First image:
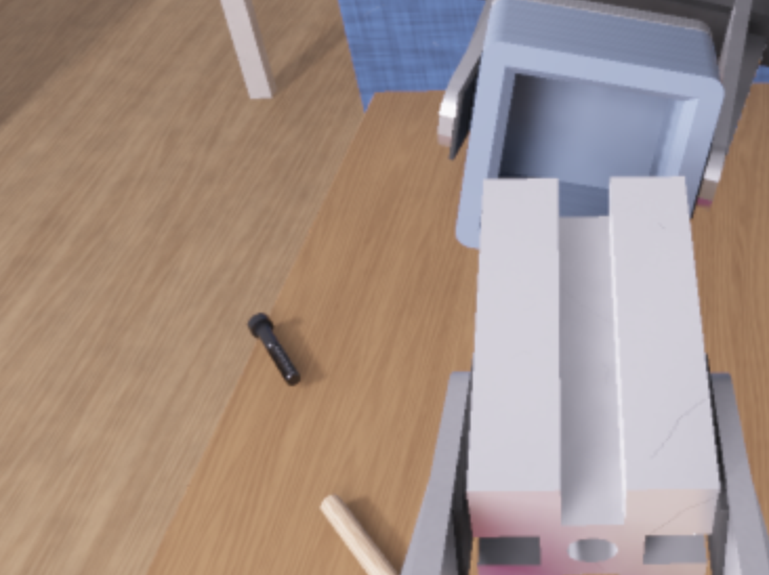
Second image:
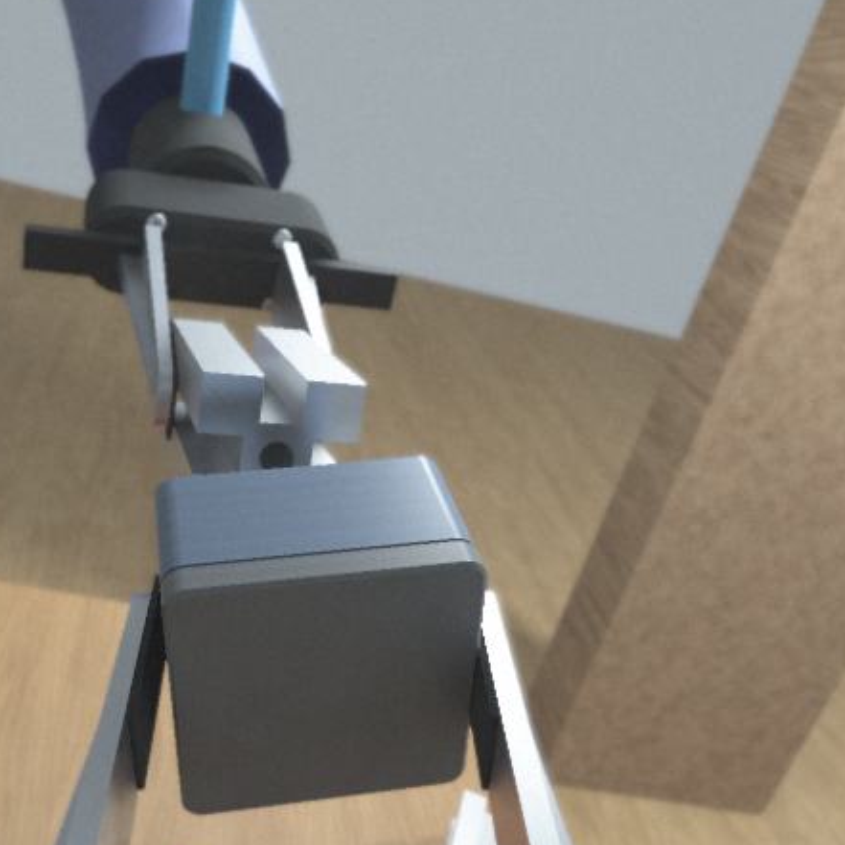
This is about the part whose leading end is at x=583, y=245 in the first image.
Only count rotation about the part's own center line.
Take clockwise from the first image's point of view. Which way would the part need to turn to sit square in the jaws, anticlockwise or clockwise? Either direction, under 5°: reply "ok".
ok
